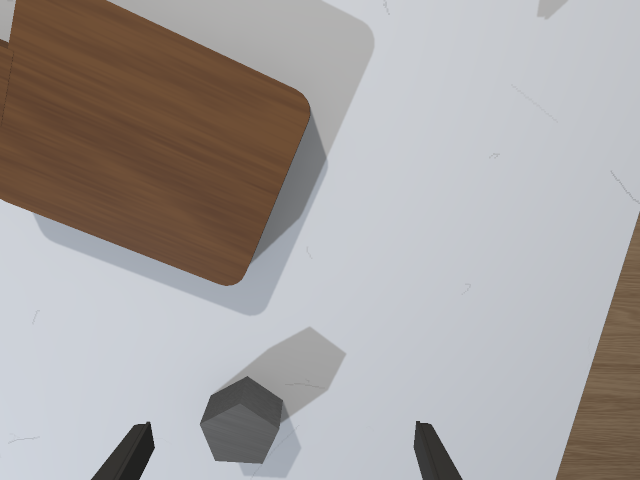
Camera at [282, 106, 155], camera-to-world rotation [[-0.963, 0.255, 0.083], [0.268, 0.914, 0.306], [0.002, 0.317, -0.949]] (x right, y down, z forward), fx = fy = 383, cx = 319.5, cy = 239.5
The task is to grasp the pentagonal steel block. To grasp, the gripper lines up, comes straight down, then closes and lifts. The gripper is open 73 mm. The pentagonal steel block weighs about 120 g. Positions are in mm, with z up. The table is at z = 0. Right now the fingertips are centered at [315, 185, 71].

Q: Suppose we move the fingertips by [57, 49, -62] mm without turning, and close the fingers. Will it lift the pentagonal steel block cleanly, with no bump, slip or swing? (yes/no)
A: yes

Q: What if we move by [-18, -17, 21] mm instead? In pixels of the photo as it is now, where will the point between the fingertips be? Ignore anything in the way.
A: [332, 435]

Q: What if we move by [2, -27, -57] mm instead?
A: [271, 269]

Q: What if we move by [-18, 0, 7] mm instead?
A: [348, 441]

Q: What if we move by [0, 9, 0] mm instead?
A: [293, 459]

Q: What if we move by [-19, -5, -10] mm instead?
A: [342, 381]

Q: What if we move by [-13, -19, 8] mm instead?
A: [309, 388]

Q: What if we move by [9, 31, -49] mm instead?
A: [295, 403]

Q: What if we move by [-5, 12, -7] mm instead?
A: [312, 444]
